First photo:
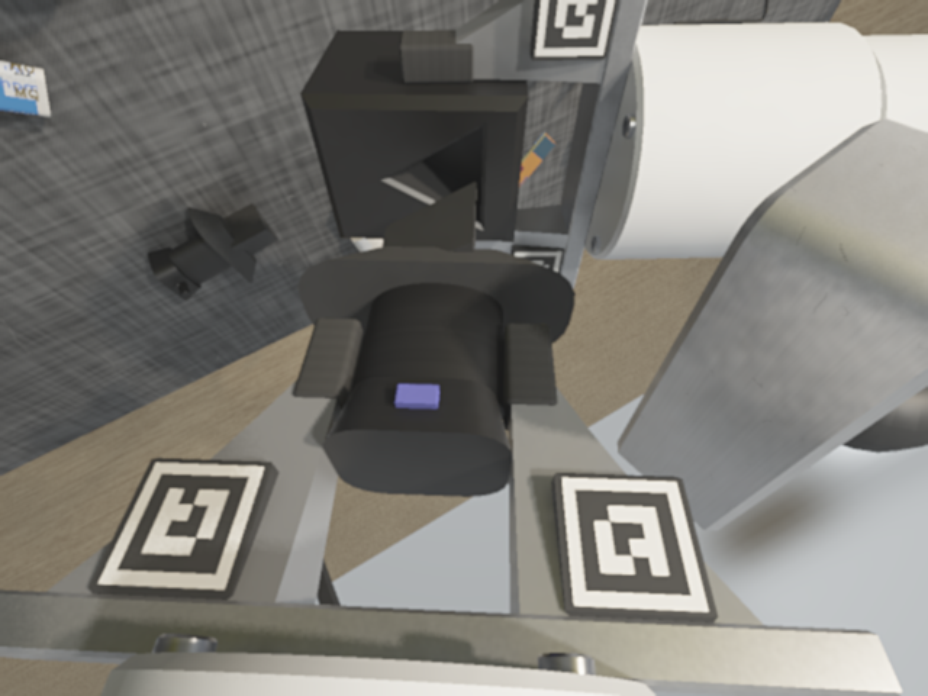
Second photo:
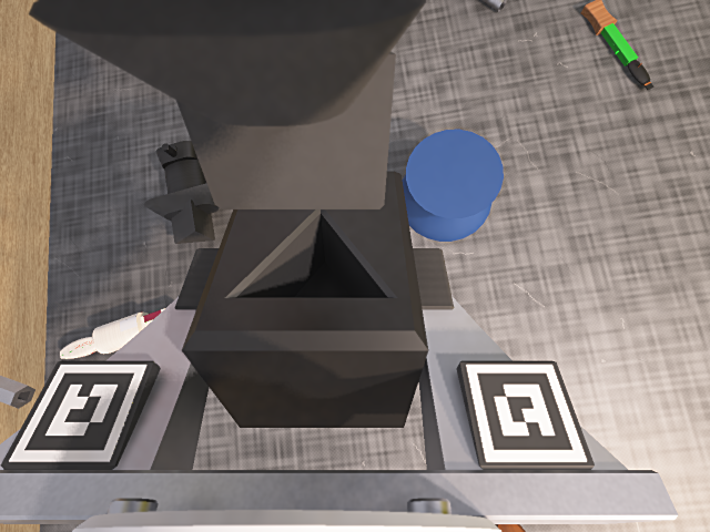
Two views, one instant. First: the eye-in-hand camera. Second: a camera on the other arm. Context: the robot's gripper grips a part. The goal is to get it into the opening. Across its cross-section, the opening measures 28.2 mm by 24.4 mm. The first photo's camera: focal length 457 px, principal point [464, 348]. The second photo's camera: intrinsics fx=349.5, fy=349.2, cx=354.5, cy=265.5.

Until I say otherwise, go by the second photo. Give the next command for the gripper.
It's lined up and straight, so push it straight in.
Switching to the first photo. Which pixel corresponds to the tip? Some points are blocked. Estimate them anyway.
[445, 225]
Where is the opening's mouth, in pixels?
[450, 181]
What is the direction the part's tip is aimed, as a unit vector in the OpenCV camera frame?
[0.04, -0.79, 0.61]
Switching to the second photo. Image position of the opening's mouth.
[315, 261]
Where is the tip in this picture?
[305, 183]
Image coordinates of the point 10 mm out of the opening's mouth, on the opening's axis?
[310, 223]
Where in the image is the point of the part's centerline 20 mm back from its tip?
[287, 39]
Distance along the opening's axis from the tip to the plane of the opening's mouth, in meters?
0.019 m
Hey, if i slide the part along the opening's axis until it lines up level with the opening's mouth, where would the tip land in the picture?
[315, 261]
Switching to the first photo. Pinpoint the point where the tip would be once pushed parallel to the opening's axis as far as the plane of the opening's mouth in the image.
[450, 181]
